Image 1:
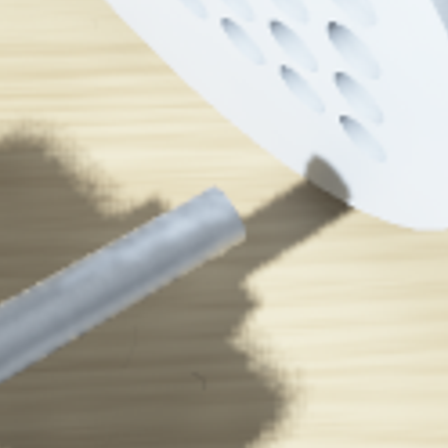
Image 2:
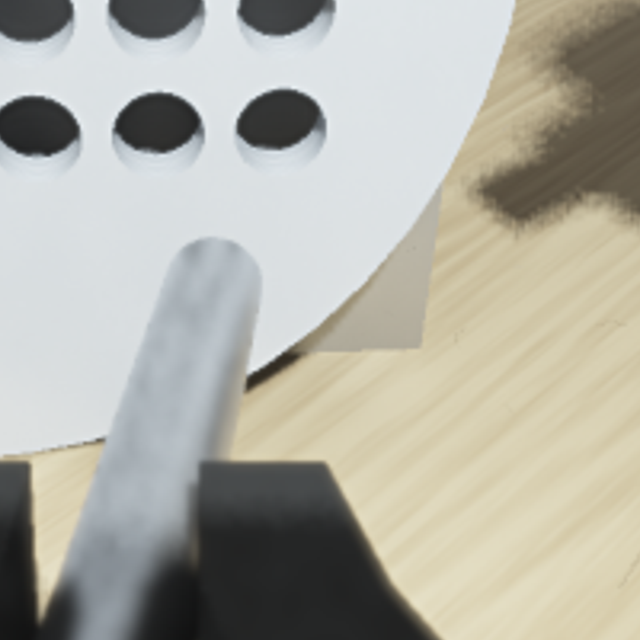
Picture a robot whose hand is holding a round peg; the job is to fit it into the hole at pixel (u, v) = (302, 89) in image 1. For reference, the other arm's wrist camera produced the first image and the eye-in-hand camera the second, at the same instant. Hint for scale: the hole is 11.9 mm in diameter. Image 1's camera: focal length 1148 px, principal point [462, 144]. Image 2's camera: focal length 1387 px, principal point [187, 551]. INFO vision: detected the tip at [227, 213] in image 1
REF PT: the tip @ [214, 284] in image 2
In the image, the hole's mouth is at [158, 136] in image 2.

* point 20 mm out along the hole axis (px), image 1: [224, 161]
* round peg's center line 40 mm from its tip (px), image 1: [24, 330]
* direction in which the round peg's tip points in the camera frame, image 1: [0.76, -0.46, 0.47]
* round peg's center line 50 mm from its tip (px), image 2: [156, 494]
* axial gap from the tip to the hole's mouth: 2.56 cm
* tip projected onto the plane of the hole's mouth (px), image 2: [200, 178]
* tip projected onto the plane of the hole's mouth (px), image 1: [325, 121]
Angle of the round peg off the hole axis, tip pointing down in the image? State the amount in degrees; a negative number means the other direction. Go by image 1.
14
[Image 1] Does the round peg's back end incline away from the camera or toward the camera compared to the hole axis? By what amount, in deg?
toward, 6 deg
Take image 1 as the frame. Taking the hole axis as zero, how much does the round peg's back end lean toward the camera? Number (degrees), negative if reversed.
6
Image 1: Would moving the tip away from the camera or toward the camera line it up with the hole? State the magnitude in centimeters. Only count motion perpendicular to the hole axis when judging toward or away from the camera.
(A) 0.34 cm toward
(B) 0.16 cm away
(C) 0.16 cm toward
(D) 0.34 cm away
A
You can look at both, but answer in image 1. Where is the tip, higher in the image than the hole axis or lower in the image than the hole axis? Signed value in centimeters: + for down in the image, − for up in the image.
0.73
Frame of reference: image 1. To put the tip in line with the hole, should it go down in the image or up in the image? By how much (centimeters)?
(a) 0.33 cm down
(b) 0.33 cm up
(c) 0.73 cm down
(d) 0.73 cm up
d
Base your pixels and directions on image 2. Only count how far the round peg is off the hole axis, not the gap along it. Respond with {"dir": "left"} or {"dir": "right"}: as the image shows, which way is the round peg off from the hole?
{"dir": "right"}
